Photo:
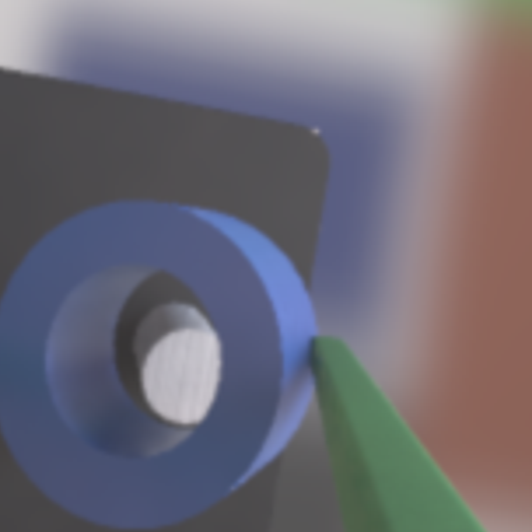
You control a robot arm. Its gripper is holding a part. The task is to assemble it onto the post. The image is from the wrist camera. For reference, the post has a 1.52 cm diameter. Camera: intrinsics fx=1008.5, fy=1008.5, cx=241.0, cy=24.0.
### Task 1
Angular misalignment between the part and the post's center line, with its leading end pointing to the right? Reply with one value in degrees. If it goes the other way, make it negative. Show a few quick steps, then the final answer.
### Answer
Leading end at [186, 345]
20 mm back along its center line: [136, 357]
If it were straight, that would be at [203, 376]
The difference has a component of 66.1 px to the left
At about 8.26 px/mm, that's 66.1 / 8.26 = 8.0 mm
Its rear end leans asin(8.0 / 20) = 24° that way, so its leading end points to the right
=> 24
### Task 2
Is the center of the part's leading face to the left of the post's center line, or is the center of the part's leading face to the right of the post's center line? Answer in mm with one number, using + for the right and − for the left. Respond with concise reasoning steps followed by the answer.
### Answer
Leading end at [186, 345], post at [188, 375]
Gap along the axis ≈ 30.1 mm
Pushed straight on, it lands at [169, 311]
Its miss has a component of 19.9 px to the left
Scale that way ≈ 5.91 px/mm
Offset = 19.9 / 5.91 = 3.4 mm
=> -3.4
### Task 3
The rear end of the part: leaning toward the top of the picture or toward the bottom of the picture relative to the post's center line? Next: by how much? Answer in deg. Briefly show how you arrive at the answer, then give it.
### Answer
Leading end at [186, 345]
20 mm back along its center line: [136, 357]
If it were straight, that would be at [203, 376]
The difference has a component of 18.0 px toward the top of the picture
At about 8.55 px/mm, that's 18.0 / 8.55 = 2.1 mm
Its rear end leans asin(2.1 / 20) = 6° that way, so its leading end points toward the bottom of the picture
=> Up, 6 deg
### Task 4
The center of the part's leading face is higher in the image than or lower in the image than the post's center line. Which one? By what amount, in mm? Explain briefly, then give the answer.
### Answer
Leading end at [186, 345], post at [188, 375]
Gap along the axis ≈ 30.1 mm
Pushed straight on, it lands at [169, 311]
Its miss has a component of 65.1 px toward the top of the picture
Scale that way ≈ 6.11 px/mm
Offset = 65.1 / 6.11 = 10.7 mm
=> Higher, 10.7 mm
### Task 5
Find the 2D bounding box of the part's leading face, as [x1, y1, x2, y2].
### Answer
[63, 210, 317, 489]
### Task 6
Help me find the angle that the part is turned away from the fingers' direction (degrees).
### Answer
23 deg
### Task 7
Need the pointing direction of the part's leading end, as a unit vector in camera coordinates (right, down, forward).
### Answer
[0.26, 0.22, 0.94]
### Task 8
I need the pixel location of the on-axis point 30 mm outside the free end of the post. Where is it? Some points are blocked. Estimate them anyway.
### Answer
[210, 423]
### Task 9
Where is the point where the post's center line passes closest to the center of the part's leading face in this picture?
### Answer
[210, 423]
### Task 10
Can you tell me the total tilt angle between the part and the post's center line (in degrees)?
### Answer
24 deg
